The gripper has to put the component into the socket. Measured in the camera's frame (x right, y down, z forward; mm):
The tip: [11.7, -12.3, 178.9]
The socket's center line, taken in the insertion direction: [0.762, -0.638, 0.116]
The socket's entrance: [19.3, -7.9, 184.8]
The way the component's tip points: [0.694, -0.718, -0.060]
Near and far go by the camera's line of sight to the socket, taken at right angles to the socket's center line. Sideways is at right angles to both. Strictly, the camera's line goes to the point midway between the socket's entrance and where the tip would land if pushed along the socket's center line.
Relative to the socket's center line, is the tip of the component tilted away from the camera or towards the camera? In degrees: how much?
Towards, 10°
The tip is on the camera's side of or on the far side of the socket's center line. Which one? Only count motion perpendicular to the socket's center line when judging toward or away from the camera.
Camera's side
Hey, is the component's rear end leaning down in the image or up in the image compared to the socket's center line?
Down
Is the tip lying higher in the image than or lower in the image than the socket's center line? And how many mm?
Higher, 8.2 mm
